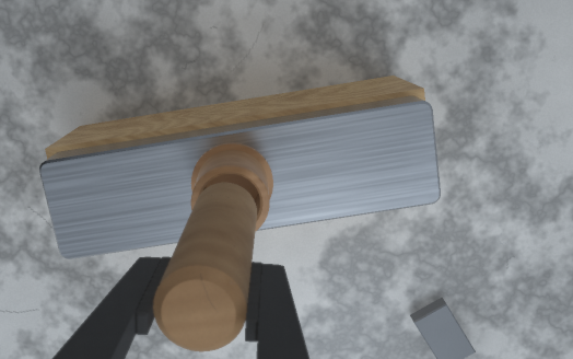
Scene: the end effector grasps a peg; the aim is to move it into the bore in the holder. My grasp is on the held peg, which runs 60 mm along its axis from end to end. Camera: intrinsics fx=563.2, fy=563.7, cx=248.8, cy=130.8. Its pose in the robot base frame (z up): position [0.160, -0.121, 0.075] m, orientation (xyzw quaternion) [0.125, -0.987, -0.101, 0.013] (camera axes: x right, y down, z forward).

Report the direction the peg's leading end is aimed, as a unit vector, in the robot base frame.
[-0.05, -0.01, -1.00]
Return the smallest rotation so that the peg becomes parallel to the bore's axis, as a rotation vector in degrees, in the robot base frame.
[1, -3, 0]
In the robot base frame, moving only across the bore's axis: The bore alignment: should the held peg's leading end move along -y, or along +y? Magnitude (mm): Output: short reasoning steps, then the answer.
Move right ≈ 1.0 mm, along [-0.99, -0.14, 0.00]
Move farther from the camera ≈ 0.4 mm, along [-0.14, 0.99, 0.00]
y: 1.0 × -0.14 + 0.4 × 0.99 = 0.3 mm
Final answer: 0.3 mm +y
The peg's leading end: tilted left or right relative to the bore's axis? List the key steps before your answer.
Leading end at (226, 210)
50 mm back along its center line: (205, 289)
If it were straight, that would be at (216, 290)
The difference has a component of 11.7 px left
At about 4.72 px/mm, that's 11.7 / 4.72 = 2.5 mm
Its back end leans asin(2.5 / 50) = 3° that way, so its leading end points right
Final answer: right
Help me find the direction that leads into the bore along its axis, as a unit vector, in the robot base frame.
[0.00, 0.00, -1.00]
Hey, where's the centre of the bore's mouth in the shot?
(230, 203)
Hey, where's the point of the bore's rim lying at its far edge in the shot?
(227, 232)
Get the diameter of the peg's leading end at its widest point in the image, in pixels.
49
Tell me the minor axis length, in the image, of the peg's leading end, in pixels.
46
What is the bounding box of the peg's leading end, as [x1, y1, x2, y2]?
[201, 186, 250, 233]
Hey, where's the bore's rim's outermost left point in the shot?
(200, 200)
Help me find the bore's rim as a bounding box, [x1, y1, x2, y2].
[200, 174, 260, 232]
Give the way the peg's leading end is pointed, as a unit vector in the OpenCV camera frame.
[0.05, -0.20, 0.98]
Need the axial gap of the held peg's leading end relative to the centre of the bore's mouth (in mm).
7.4
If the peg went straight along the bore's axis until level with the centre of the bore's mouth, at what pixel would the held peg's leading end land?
(227, 202)
